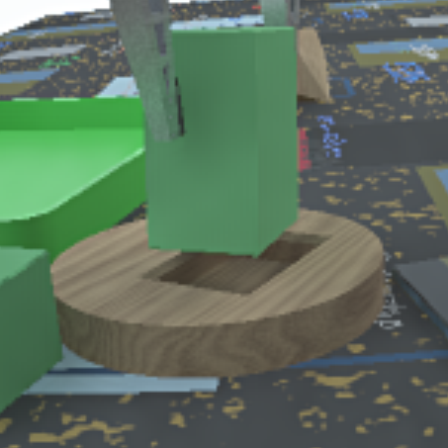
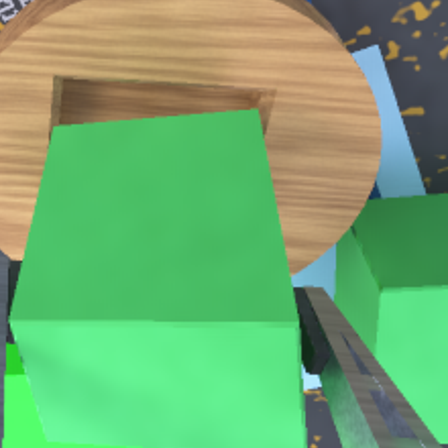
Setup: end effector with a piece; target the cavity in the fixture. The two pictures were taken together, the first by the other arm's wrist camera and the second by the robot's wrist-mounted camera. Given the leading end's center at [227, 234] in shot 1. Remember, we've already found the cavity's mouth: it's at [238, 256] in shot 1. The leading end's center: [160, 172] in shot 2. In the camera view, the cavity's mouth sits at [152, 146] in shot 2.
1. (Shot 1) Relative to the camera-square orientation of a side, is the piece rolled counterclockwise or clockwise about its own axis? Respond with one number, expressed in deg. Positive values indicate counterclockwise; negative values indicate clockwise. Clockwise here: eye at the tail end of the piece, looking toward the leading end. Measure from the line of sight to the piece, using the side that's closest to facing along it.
-18

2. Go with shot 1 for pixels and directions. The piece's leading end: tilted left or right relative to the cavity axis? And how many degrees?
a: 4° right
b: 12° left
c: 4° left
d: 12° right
c

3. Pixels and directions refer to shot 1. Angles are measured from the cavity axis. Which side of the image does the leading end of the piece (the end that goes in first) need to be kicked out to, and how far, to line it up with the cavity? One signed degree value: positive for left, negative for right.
-4°

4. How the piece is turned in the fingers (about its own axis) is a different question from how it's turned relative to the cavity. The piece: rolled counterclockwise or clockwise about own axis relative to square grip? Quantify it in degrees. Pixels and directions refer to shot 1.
Counterclockwise, 18°

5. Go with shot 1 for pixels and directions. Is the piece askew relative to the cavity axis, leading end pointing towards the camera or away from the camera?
Towards

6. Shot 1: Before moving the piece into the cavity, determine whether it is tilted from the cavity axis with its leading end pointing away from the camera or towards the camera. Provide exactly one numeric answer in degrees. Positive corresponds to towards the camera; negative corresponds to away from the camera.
5

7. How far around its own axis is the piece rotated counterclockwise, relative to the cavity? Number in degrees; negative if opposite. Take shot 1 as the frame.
15
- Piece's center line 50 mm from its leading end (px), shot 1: [222, 40]
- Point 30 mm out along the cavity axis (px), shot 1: [229, 145]
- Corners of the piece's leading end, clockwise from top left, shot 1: [151, 249], [202, 216], [295, 220], [257, 256]
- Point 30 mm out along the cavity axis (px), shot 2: [167, 246]
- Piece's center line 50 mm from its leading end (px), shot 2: [158, 374]
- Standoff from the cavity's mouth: 6.3 mm
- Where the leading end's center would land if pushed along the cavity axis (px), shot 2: [157, 154]
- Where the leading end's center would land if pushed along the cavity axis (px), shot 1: [229, 257]

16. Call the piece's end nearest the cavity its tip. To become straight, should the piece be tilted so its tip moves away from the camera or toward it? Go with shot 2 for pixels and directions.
It should be tilted so its tip moves toward the camera.
